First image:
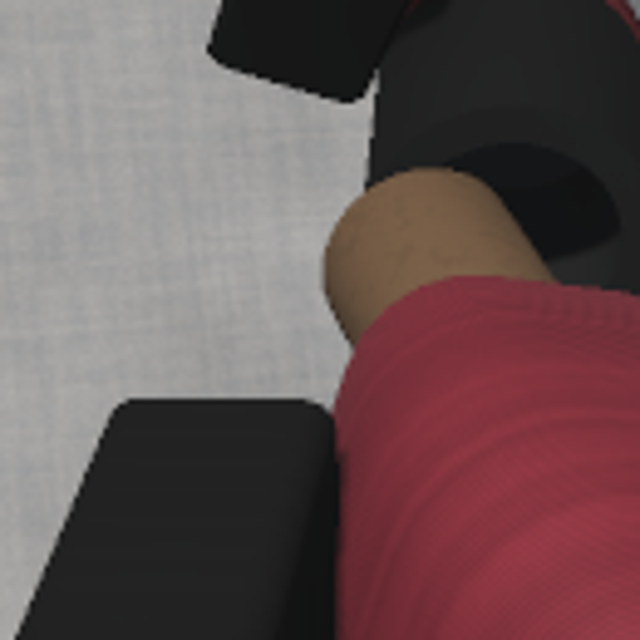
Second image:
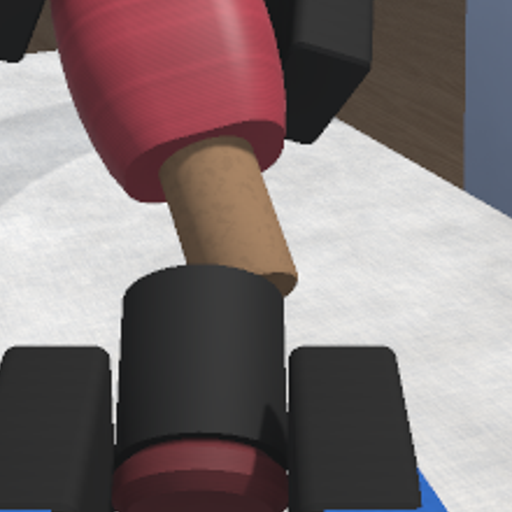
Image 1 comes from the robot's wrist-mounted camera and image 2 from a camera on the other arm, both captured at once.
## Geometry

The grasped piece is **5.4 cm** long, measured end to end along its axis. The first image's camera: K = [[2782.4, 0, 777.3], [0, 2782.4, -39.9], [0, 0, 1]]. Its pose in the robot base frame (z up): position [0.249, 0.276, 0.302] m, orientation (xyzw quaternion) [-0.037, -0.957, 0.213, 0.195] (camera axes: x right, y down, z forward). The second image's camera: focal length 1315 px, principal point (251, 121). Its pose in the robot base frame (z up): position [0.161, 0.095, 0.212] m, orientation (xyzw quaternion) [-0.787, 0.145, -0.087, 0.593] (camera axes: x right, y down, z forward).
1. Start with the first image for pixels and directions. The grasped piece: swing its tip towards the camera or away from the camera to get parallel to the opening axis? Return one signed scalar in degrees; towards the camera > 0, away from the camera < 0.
+2
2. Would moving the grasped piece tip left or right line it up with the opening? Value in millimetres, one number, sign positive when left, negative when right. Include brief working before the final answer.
Tip at (416, 254), opening at (512, 239)
Gap along the axis ≈ 1.9 mm
Pushed straight in, it lands at (417, 237)
Its miss has a component of 94.7 px left
Scale that way ≈ 17.01 px/mm
Offset = 94.7 / 17.01 = 5.6 mm
Answer: -5.6
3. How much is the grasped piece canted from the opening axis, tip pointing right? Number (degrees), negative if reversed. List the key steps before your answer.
Tip at (416, 254)
30 mm back along its center line: (587, 540)
If it were straight, that would be at (392, 569)
The difference has a component of 194.1 px right
At about 20.5 px/mm, that's 194.1 / 20.5 = 9.5 mm
Its tail end leans asin(9.5 / 30) = 18° that way, so its tip points left
Answer: -18
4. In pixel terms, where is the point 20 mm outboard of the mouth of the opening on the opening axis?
(509, 431)
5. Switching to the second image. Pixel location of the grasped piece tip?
(251, 295)
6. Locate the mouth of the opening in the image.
(203, 304)
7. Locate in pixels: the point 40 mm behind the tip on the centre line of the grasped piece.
(155, 15)
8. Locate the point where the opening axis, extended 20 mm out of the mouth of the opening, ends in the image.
(205, 156)
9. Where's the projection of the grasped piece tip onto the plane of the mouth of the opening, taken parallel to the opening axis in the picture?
(251, 310)
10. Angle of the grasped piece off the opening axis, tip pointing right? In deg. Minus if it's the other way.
+17
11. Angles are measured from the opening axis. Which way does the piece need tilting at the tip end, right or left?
Left
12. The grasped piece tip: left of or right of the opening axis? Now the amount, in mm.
right, 5.3 mm
